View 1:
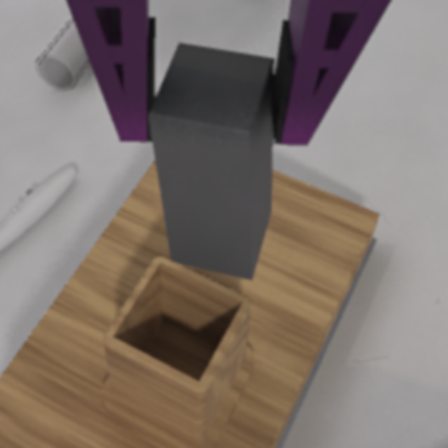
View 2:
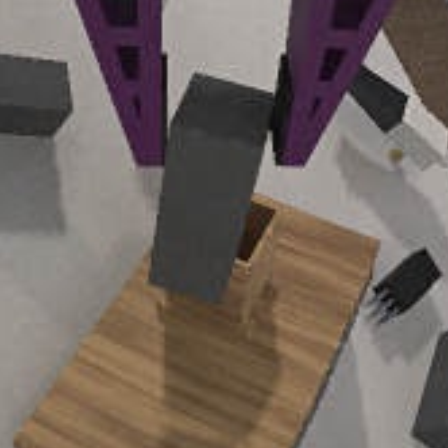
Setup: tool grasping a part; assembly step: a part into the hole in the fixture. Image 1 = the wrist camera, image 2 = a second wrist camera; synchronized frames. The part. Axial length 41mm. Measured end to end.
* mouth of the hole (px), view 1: (178, 318)
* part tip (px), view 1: (222, 236)
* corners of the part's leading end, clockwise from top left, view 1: (194, 195), (271, 212), (252, 281), (171, 262)
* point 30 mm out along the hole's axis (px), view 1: (178, 218)
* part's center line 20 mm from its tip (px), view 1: (218, 170)
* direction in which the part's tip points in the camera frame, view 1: [0.08, 0.65, 0.76]
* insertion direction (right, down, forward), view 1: [0.00, 0.66, 0.75]
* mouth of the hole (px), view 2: (227, 221)
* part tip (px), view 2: (194, 267)
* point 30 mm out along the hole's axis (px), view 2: (241, 114)
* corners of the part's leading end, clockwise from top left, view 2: (169, 231), (238, 251), (221, 306), (147, 285)
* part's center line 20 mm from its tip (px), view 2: (208, 197)
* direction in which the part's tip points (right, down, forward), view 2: [-0.12, 0.74, 0.66]
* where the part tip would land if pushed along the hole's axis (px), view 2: (193, 276)
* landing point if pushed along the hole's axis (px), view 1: (221, 245)

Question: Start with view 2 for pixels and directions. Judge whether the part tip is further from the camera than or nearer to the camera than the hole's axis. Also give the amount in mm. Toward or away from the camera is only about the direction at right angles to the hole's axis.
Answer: 15.5 mm nearer

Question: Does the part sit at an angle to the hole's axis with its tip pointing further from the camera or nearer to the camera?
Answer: nearer

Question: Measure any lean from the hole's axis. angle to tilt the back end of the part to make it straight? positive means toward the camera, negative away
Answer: +2°

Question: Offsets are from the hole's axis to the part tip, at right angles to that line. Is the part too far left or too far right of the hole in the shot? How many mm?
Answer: Left, 5.7 mm

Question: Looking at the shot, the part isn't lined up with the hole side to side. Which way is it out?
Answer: Left

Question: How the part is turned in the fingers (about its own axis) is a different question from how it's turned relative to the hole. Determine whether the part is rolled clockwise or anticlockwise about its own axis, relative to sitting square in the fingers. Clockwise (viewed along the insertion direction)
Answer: clockwise

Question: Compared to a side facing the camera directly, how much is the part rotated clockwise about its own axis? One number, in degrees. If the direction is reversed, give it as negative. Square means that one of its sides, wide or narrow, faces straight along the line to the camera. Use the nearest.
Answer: 6

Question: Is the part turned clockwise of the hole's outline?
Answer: No.

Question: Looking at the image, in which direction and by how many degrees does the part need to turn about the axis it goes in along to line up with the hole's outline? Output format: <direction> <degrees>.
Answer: clockwise 11

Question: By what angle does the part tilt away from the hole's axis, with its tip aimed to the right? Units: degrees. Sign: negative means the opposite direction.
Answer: -4

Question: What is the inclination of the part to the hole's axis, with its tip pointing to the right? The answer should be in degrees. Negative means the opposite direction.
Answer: -4
